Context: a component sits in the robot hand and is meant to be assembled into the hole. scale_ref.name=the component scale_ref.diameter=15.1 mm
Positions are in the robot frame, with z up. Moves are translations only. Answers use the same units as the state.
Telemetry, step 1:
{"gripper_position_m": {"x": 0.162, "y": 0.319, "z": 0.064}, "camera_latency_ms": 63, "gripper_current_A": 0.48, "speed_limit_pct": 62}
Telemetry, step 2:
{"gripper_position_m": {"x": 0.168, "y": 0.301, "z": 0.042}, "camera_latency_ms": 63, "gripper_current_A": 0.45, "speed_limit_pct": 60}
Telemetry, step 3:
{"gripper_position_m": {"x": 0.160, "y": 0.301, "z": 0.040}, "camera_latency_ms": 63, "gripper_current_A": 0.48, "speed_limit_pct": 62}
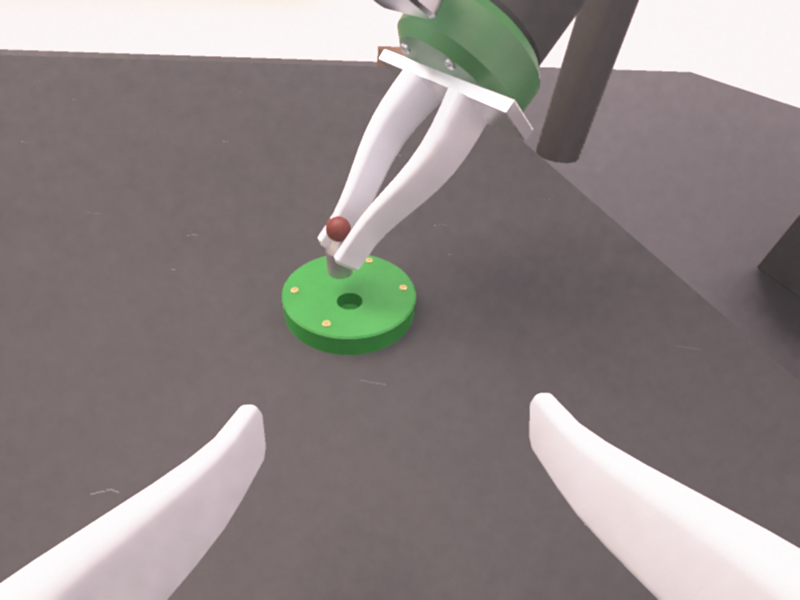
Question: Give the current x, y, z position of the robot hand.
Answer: {"x": 0.160, "y": 0.301, "z": 0.040}

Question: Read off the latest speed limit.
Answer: 62%

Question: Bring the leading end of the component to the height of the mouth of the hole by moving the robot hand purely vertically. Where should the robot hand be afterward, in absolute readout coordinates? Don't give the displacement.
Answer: {"x": 0.160, "y": 0.301, "z": 0.025}

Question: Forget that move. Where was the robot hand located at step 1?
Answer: {"x": 0.162, "y": 0.319, "z": 0.064}

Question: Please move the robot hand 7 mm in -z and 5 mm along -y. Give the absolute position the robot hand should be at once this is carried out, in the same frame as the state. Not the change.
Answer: {"x": 0.160, "y": 0.296, "z": 0.033}
